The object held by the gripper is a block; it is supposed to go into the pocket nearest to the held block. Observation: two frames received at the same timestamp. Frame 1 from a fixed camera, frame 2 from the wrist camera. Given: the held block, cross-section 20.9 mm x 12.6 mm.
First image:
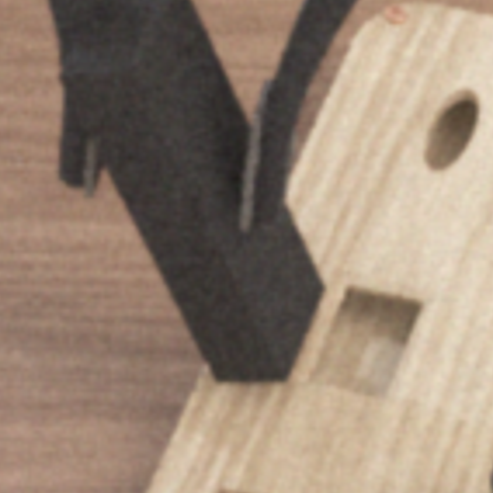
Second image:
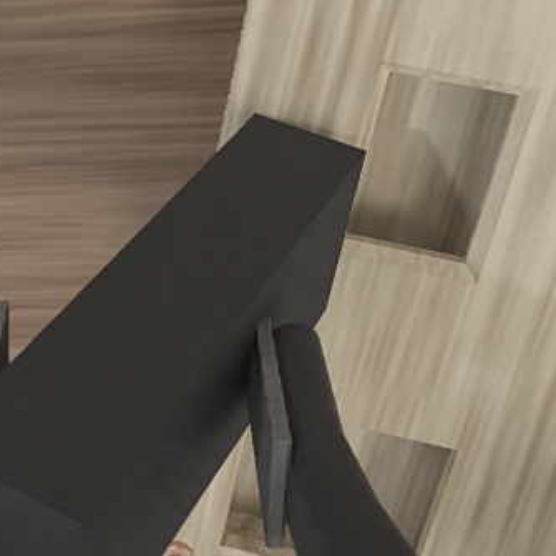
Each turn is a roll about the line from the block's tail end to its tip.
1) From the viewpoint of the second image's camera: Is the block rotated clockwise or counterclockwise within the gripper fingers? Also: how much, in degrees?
7.2° clockwise
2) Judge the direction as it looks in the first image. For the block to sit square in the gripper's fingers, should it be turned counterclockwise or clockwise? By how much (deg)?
7.2° counterclockwise
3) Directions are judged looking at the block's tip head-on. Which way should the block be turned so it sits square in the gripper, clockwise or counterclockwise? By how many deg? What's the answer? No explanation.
7.2° clockwise
